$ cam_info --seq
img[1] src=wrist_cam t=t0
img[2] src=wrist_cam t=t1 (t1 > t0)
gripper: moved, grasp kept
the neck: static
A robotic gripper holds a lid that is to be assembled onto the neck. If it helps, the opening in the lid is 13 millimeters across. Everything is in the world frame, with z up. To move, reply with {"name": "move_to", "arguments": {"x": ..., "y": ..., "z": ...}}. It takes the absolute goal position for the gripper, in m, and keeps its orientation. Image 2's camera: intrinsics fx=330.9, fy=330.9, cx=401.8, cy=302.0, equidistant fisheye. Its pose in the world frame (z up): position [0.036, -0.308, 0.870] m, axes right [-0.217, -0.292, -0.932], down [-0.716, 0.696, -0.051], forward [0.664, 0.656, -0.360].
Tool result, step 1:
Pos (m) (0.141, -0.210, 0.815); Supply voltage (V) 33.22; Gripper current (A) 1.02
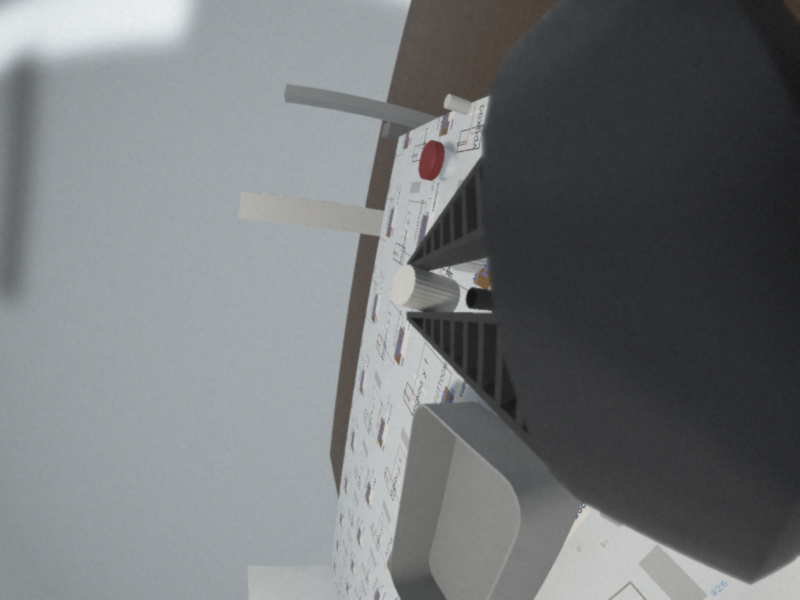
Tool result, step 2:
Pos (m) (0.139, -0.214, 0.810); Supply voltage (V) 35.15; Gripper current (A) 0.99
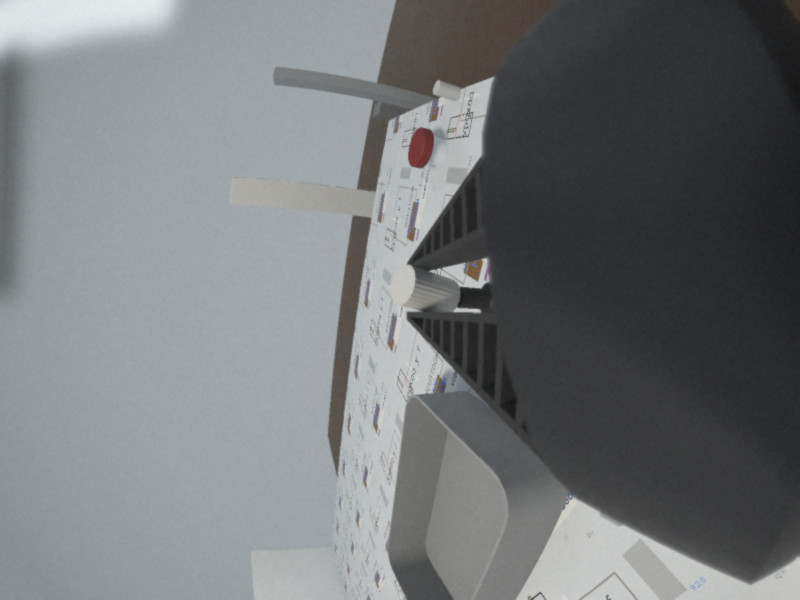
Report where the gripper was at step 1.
(0.141, -0.210, 0.815)
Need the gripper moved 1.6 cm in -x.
{"name": "move_to", "arguments": {"x": 0.123, "y": -0.214, "z": 0.810}}
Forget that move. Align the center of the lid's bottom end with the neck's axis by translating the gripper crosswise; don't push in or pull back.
{"name": "move_to", "arguments": {"x": 0.149, "y": -0.205, "z": 0.810}}
